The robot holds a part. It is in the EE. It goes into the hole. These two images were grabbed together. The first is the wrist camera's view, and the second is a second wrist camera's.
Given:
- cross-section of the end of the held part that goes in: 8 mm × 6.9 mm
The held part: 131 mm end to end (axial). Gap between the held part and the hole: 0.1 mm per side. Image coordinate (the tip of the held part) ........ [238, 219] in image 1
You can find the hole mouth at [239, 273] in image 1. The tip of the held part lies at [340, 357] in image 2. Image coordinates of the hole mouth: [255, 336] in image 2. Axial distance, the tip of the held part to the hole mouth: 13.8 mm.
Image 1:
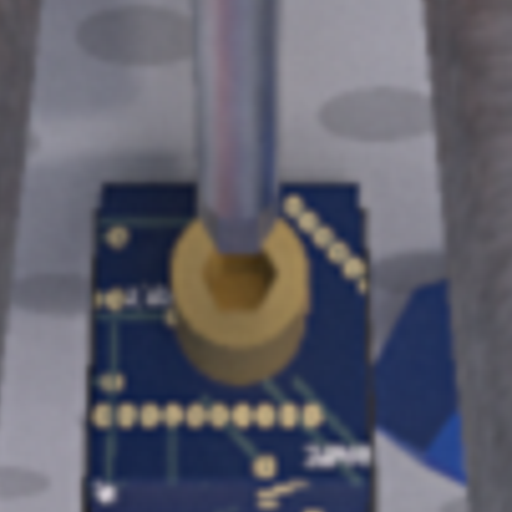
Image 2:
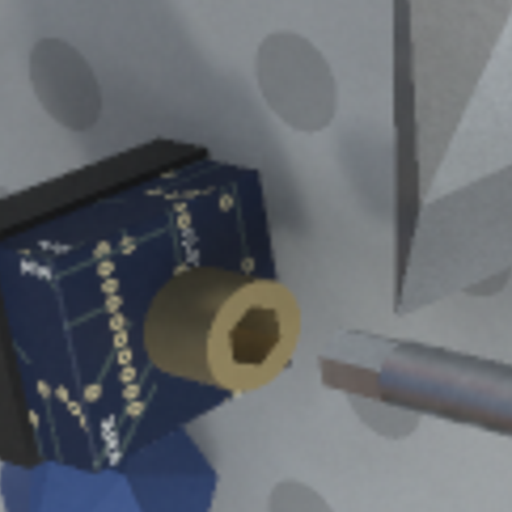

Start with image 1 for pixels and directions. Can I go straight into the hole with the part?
Yes. It's lined up and straight, so slide it straight in.
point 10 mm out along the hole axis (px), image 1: [238, 234]
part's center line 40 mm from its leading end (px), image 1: [237, 35]
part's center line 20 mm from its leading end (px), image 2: [470, 390]
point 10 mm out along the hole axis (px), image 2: [316, 351]
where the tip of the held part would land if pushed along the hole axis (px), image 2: [255, 336]
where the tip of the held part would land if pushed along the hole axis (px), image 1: [239, 273]
